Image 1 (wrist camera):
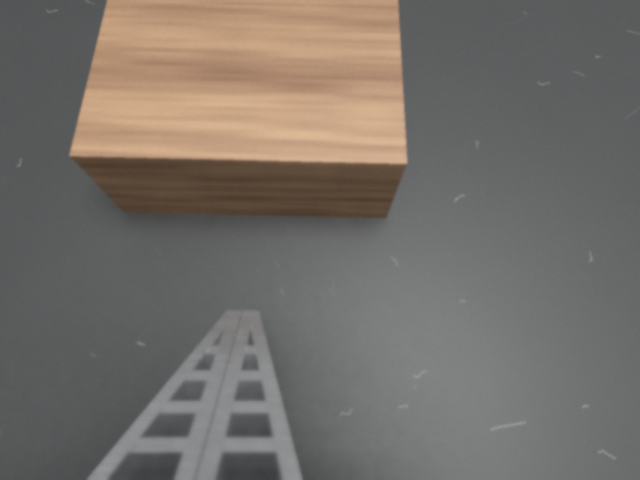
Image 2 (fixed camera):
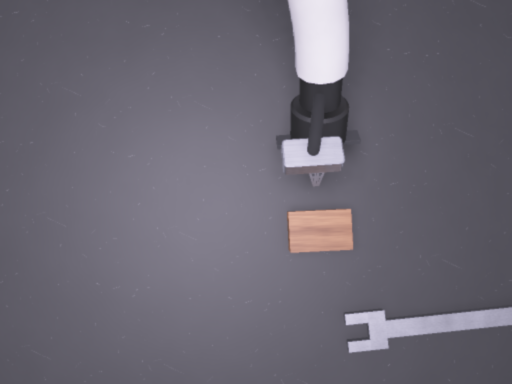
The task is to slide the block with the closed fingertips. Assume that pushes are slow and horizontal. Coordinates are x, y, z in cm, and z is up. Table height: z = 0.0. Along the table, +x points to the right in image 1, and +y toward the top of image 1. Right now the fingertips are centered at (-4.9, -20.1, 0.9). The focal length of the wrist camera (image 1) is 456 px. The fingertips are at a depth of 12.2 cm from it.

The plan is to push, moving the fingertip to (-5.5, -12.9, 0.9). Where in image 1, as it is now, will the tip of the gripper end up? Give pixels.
(237, 104)

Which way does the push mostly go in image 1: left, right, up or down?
up

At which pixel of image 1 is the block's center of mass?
(254, 111)

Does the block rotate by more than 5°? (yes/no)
yes
